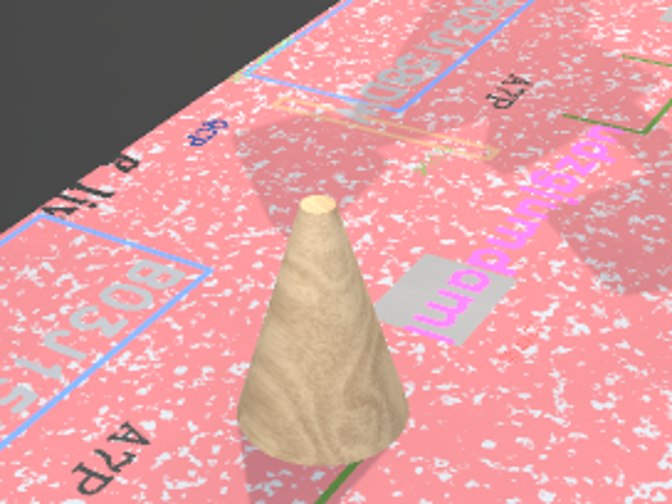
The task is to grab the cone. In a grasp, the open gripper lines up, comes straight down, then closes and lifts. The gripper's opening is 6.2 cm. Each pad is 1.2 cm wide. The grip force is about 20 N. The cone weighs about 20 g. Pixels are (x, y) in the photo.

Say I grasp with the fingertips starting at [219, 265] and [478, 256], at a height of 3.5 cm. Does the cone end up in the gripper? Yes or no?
No
